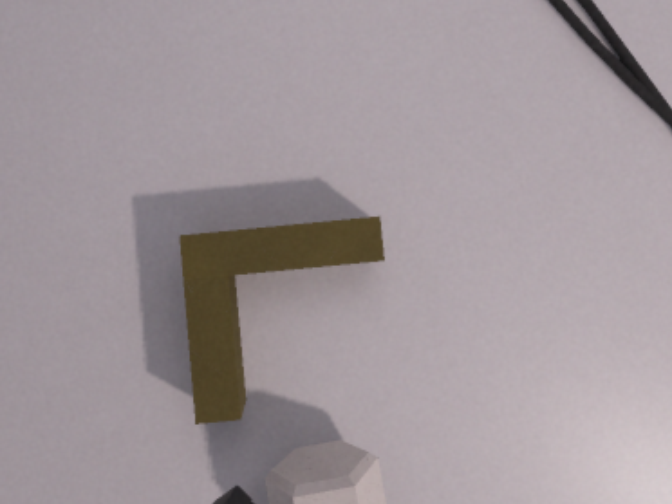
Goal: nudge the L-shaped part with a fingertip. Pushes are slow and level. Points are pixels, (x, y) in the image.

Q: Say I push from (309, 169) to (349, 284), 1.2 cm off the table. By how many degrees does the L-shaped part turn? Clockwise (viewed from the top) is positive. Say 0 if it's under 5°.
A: 39
